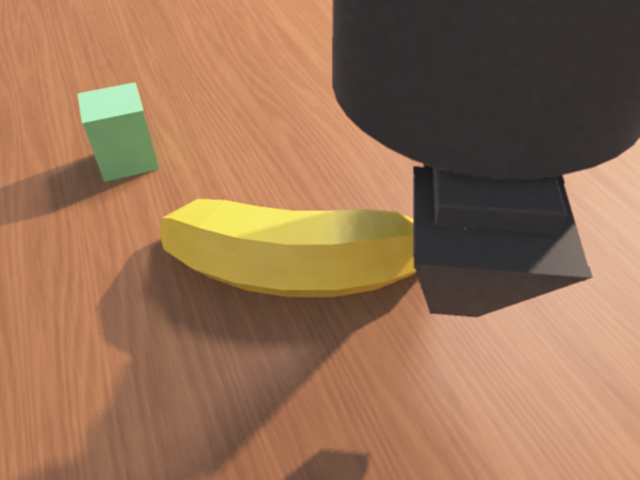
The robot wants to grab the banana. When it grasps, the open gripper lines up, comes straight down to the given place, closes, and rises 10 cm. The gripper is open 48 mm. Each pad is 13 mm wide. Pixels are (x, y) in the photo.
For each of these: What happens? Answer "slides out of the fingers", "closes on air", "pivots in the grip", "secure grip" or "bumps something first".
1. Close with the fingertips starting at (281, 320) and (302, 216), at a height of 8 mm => secure grip
